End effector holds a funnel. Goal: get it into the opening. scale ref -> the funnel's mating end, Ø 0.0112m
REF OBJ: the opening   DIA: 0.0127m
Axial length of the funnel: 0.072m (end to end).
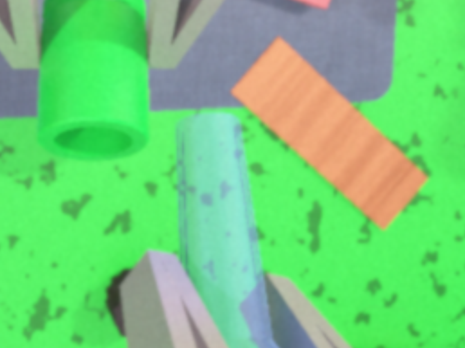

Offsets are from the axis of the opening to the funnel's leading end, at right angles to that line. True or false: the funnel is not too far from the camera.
True

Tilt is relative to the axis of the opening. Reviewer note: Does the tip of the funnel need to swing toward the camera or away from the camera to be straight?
The tip needs to swing 3° away from the camera.

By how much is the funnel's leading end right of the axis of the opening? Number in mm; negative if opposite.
17.2

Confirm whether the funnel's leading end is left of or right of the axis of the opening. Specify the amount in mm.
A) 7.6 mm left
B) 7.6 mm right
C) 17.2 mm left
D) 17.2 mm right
D

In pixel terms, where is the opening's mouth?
[93, 142]

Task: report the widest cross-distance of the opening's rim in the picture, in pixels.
79 px

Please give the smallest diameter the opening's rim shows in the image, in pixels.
30 px

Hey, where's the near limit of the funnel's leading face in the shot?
[209, 112]

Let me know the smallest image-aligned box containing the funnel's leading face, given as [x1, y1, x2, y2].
[175, 112, 239, 134]

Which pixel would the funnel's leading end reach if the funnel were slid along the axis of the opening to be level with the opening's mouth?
[206, 103]

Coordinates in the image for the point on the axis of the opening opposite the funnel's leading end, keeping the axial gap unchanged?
[93, 160]
